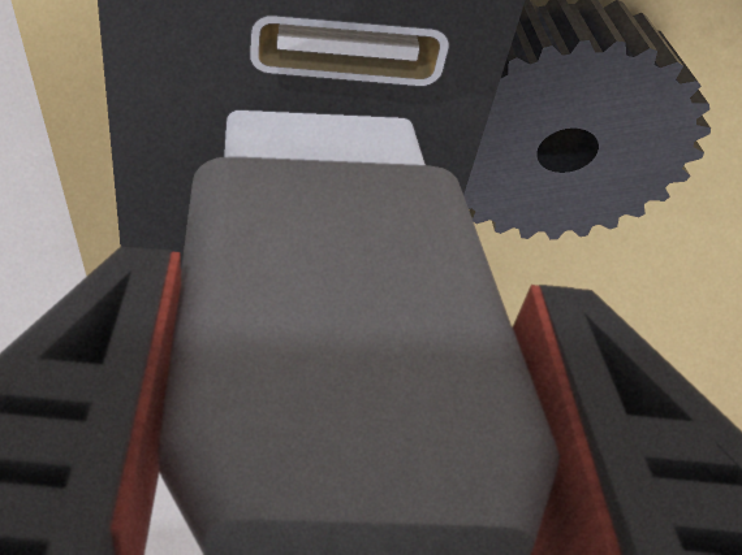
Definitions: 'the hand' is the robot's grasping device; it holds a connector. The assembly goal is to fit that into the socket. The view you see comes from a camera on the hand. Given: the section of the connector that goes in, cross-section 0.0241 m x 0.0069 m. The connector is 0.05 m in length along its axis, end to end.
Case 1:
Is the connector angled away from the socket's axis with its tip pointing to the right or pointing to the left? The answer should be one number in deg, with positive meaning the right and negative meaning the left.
-4
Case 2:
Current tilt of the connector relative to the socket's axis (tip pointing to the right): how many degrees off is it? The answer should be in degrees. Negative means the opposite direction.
-4
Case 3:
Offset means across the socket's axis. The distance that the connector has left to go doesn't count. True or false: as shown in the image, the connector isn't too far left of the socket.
False
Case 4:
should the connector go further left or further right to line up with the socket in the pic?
further right
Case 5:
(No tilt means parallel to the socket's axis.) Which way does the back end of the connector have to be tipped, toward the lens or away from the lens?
Away from the lens
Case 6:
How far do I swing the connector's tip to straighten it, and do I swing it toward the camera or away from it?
4°, toward the camera
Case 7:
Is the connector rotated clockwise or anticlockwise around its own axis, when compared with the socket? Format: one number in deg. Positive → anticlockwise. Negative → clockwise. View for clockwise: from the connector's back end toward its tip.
0
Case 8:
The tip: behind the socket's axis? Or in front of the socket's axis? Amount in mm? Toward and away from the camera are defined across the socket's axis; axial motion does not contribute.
behind, 6.5 mm
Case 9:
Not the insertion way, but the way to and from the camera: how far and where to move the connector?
6.5 mm closer to the camera
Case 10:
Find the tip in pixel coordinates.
[318, 134]
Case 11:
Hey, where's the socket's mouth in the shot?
[347, 51]
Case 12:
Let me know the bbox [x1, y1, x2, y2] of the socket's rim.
[258, 23, 438, 79]
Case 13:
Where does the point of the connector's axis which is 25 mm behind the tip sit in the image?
[335, 280]
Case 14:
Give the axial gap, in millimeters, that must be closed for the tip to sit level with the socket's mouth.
9.8 mm
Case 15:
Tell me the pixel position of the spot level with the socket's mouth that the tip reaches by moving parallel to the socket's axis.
[318, 90]
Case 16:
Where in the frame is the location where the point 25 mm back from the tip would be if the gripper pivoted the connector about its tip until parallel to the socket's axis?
[317, 291]
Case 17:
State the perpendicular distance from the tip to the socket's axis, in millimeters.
7.7 mm
